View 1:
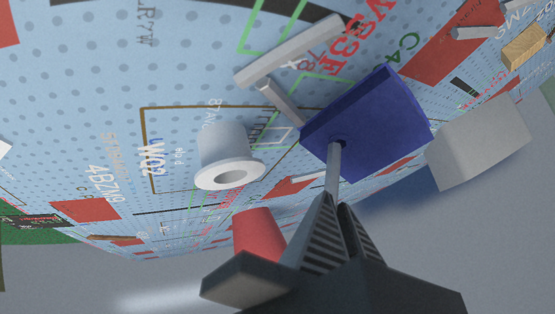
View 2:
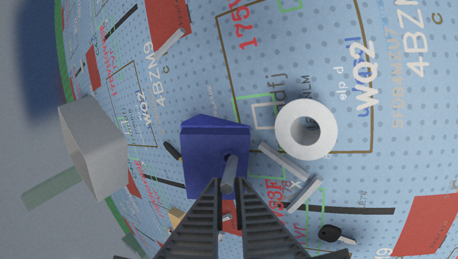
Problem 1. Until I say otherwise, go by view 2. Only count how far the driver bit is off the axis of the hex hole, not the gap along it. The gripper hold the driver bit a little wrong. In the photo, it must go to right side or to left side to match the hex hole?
Left side
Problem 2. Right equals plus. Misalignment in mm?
3.2 mm
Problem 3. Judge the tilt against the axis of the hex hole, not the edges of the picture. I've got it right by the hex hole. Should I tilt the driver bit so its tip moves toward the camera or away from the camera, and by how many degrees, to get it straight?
Tip toward the camera, 13°
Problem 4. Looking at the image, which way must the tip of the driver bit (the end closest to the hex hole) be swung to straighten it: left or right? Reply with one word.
left
